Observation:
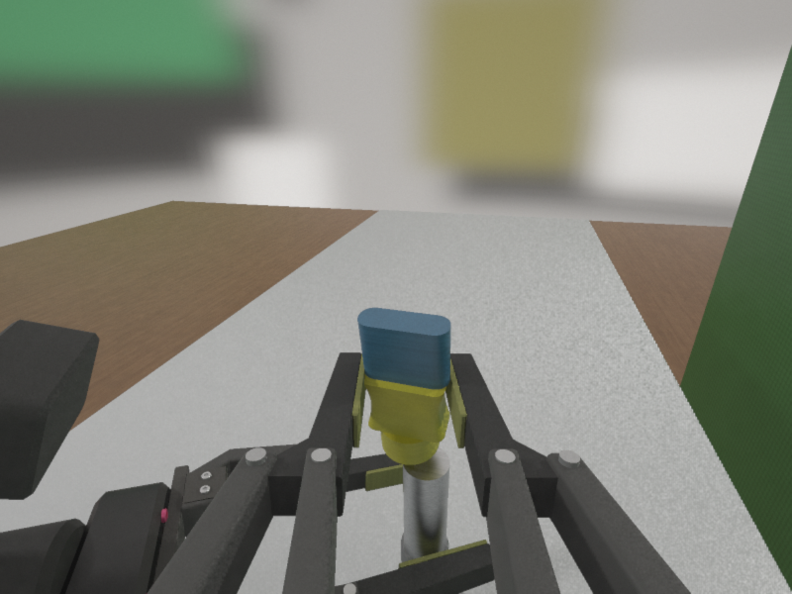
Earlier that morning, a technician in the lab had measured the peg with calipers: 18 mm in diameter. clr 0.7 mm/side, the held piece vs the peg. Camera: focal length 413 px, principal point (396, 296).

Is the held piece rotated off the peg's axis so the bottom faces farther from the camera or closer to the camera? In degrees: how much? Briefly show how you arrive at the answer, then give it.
If it were straight, the held piece would be seen about 46° from end-on
It's seen about 38° from end-on
Its back end leans 46 - 38 = 8° closer to the camera, so its bottom points farther from the camera
Answer: Farther, 8°
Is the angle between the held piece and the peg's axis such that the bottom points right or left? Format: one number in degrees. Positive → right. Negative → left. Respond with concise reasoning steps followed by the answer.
Bottom at (410, 439)
50 mm back along its center line: (404, 340)
If it were straight, that would be at (410, 327)
The difference has a component of 5.1 px left
At about 3.01 px/mm, that's 5.1 / 3.01 = 1.7 mm
Its back end leans asin(1.7 / 50) = 2° that way, so its bottom points right
Answer: 2
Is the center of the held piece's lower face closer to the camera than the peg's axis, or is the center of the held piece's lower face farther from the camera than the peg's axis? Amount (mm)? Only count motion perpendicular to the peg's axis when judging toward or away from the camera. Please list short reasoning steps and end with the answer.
Bottom at (410, 439), peg at (426, 461)
Gap along the axis ≈ 5.3 mm
Pushed straight on, it lands at (410, 450)
Its miss has a component of 10.8 px farther from the camera
Scale that way ≈ 1.97 px/mm
Offset = 10.8 / 1.97 = 5.5 mm
Answer: Farther, 5.5 mm
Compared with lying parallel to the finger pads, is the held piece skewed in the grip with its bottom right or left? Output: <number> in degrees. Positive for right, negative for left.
4
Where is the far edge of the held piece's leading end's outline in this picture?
(411, 416)
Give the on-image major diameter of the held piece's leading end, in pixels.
58 px
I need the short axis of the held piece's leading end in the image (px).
48 px
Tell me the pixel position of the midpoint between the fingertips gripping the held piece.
(405, 367)
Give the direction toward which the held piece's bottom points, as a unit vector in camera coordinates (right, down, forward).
[0.06, 0.84, 0.55]
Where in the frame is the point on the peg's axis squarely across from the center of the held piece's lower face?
(426, 450)
